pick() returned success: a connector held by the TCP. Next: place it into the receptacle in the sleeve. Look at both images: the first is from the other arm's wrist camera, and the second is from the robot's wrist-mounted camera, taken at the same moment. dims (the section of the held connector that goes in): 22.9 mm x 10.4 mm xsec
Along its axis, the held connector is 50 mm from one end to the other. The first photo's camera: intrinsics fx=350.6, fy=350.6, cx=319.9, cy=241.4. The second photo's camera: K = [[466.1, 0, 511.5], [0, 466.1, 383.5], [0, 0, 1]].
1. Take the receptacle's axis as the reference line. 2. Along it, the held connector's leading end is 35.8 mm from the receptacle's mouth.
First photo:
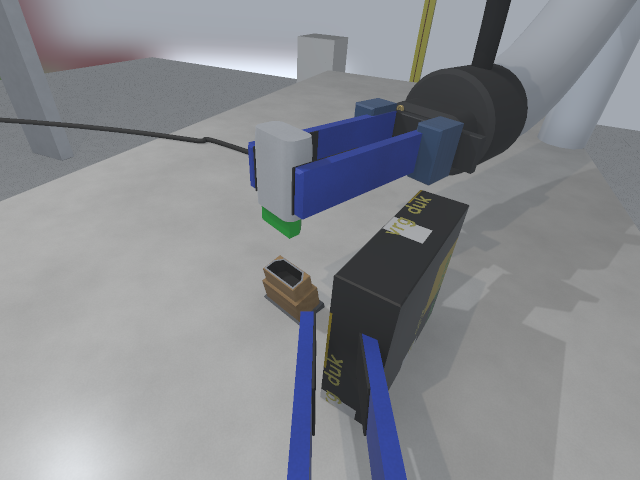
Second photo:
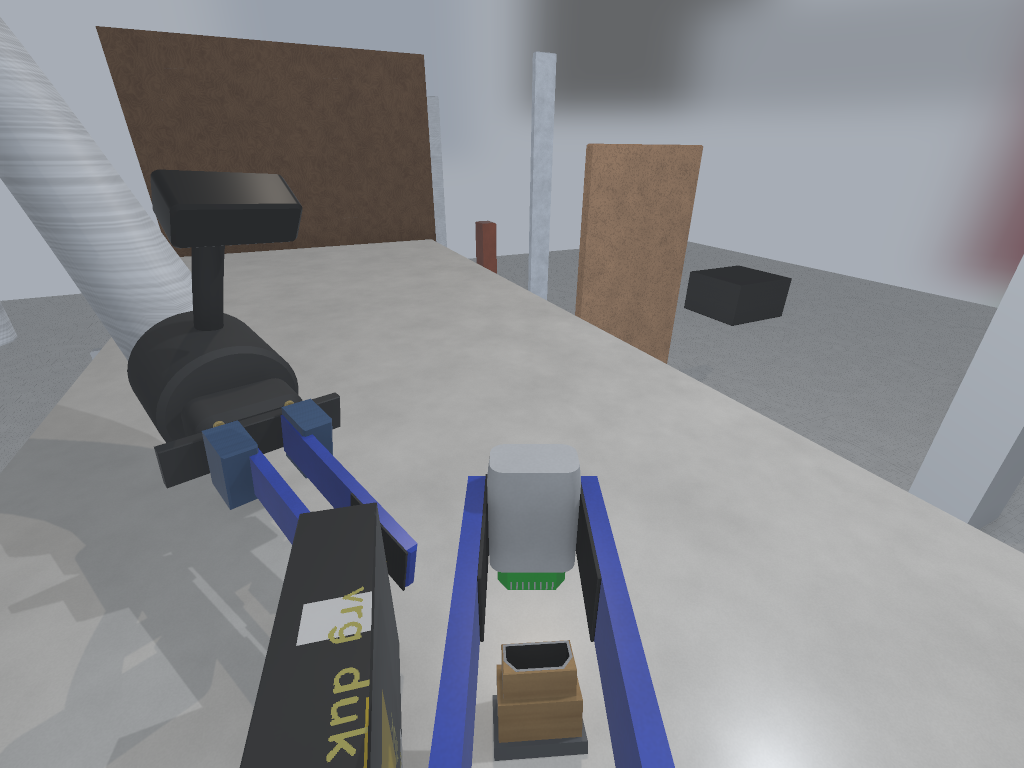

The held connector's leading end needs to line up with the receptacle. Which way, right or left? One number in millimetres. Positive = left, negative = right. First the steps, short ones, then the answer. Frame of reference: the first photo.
Leading end at [283, 225], receptacle at [286, 271]
Gap along the axis ≈ 35.8 mm
Pushed straight in, it lands at [293, 270]
Its miss has a component of 7.8 px right
Scale that way ≈ 1.7 px/mm
Offset = 7.8 / 1.7 = 4.6 mm
Final answer: 4.6

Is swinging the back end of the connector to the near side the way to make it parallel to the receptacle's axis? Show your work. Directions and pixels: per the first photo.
Leading end at [283, 225]
30 mm back along its center line: [283, 172]
If it were straight, that would be at [272, 177]
The difference has a component of 4.1 px to the far side
At about 1.2 px/mm, that's 4.1 / 1.2 = 3.4 mm
Its back end leans asin(3.4 / 30) = 7° that way, so its leading end points to the near side
Final answer: yes

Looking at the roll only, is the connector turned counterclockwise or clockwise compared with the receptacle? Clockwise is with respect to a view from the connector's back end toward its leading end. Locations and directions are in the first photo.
clockwise

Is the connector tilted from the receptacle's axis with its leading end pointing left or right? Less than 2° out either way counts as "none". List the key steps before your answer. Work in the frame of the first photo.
Leading end at [283, 225]
30 mm back along its center line: [283, 172]
If it were straight, that would be at [272, 177]
The difference has a component of 11.9 px right
At about 2.16 px/mm, that's 11.9 / 2.16 = 5.5 mm
Its back end leans asin(5.5 / 30) = 11° that way, so its leading end points left
Final answer: left
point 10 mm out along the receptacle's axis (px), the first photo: [283, 260]
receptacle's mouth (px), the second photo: [537, 655]
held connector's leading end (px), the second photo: [531, 577]
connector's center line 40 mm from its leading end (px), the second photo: [533, 483]
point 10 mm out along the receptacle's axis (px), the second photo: [537, 632]
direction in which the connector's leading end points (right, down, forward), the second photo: [0.00, 0.90, 0.44]
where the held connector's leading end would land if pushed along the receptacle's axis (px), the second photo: [531, 664]

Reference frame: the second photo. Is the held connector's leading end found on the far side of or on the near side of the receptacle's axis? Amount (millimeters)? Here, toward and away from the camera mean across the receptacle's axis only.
near side, 3.9 mm
